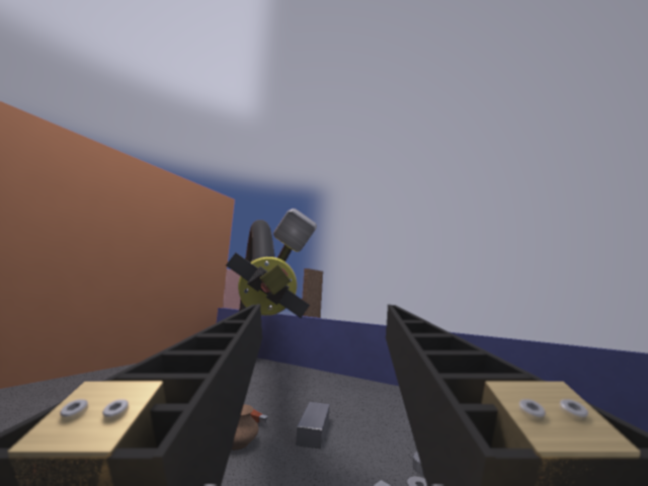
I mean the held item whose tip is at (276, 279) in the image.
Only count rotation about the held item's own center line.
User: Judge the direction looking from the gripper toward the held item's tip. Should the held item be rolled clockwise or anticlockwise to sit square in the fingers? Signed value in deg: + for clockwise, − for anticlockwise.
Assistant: 16
